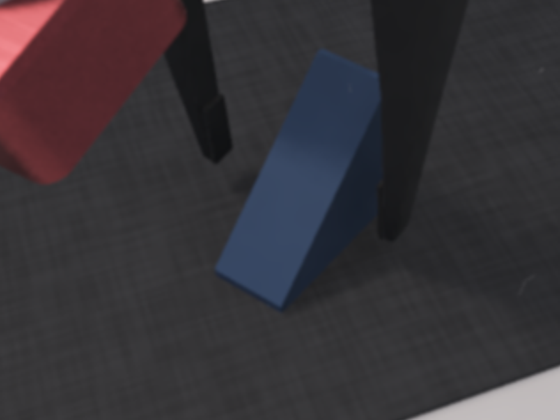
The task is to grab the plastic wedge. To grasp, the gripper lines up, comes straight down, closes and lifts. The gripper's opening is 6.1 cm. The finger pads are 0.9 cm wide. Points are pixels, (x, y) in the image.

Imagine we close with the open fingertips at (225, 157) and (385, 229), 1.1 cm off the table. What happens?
It's held firmly, and lifts cleanly.
